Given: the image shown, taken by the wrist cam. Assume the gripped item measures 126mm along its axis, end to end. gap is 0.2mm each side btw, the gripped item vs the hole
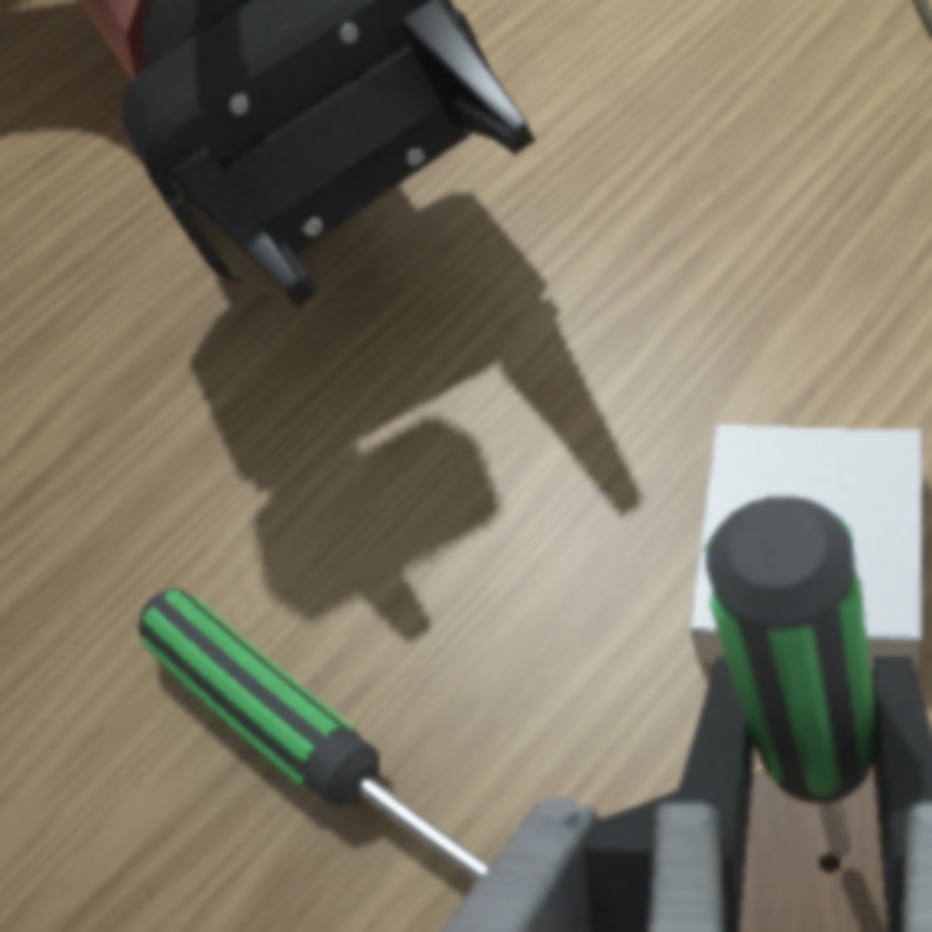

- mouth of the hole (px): (830, 862)
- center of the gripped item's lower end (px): (840, 847)
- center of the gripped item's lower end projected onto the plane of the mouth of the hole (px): (840, 856)
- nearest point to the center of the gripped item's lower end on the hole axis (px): (829, 853)

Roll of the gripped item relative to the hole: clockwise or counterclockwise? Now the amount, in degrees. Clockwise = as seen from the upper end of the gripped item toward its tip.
Unclear from this view: somewhere between 9° clockwise and 26° counterclockwise. I'd look again from closer, or from another side.

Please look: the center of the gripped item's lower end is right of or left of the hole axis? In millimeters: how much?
right, 2 mm

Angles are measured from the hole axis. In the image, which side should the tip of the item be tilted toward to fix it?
Left

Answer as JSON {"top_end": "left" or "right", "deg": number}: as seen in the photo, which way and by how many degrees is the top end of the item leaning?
{"top_end": "left", "deg": 3}

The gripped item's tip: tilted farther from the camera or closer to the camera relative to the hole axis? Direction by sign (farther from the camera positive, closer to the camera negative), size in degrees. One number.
0

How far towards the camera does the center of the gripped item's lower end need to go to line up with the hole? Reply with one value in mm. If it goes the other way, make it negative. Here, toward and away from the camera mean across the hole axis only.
+1
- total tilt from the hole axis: 3°
